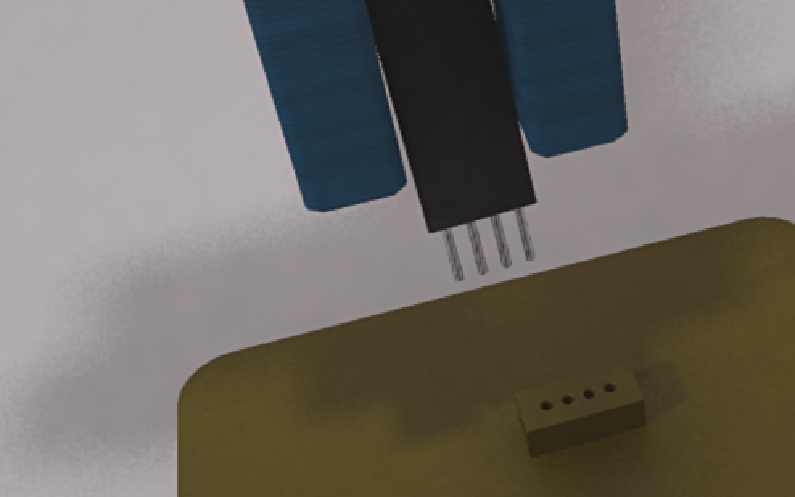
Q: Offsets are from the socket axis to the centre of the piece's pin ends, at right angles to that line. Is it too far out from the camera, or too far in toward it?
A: Too far in toward the camera, 1.3 mm.

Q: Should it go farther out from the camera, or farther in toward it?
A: Farther out from the camera, 1.3 mm.

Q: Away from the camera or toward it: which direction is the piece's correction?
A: Away from the camera.

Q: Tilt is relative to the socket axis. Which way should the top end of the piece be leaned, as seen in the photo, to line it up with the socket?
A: Right

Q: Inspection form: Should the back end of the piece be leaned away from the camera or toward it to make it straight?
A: The back end should be leaned 7.5° toward the camera.

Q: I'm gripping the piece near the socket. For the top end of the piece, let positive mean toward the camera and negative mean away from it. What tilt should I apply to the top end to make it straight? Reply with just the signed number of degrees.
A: 7.5

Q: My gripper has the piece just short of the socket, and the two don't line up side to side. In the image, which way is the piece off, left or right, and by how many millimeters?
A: Left, 6.6 mm

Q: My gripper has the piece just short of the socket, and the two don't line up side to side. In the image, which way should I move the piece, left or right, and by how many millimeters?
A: Right, 6.6 mm

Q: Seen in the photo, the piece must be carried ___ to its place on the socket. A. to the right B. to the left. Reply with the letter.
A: A
